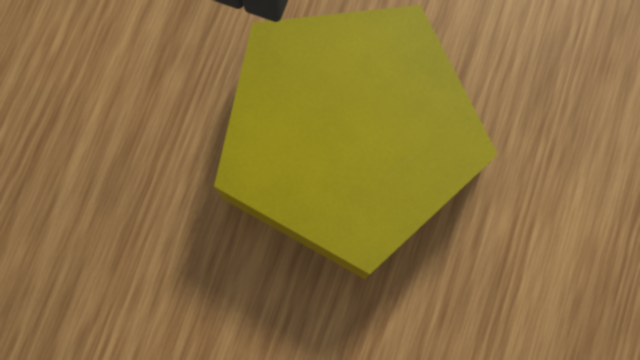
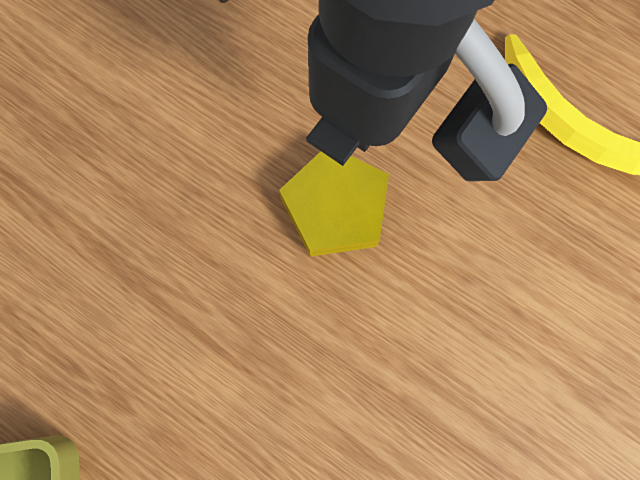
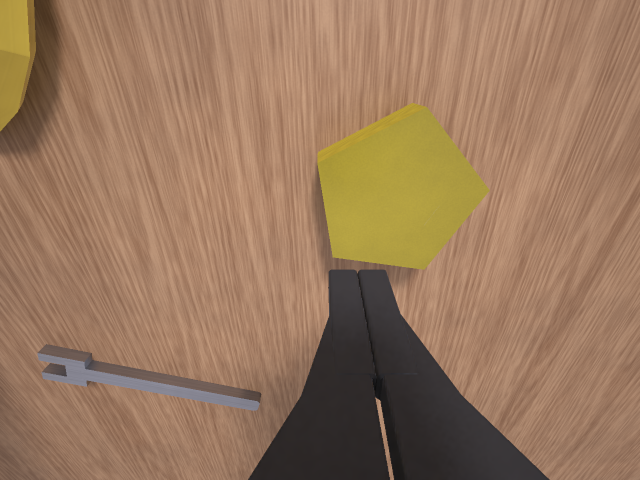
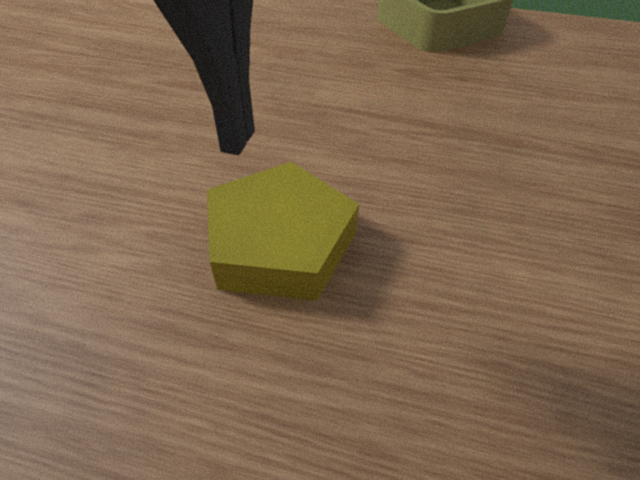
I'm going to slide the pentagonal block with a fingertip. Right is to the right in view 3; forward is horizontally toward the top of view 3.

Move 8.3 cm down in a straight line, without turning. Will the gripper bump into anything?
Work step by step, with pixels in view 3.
Path of the gripper's tip: (356, 279) to (340, 185)
Height above the table: 8.4 cm to 0.1 cm
After 6.2 cm, a finger hits the pentagonal block at (345, 206).
Answer: Yes
